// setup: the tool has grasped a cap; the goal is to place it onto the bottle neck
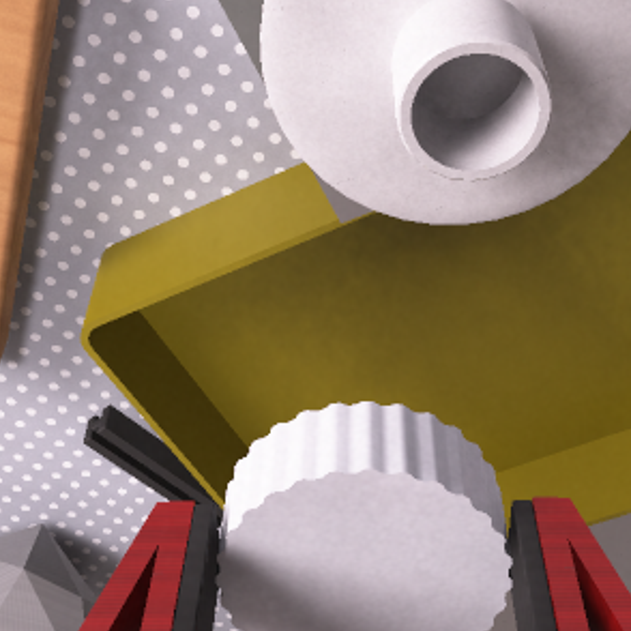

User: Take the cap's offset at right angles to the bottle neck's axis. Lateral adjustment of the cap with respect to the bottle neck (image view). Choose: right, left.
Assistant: Right

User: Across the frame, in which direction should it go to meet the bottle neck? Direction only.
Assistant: right

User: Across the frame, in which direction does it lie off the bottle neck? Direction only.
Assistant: left

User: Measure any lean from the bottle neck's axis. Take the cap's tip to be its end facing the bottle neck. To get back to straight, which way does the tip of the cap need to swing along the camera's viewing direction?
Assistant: Toward the camera

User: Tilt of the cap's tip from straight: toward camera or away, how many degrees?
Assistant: Away, 6°

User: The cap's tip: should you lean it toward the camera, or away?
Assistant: toward

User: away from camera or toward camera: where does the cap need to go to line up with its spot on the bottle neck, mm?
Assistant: toward camera, 7.0 mm

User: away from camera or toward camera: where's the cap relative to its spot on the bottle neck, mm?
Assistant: away from camera, 7.0 mm
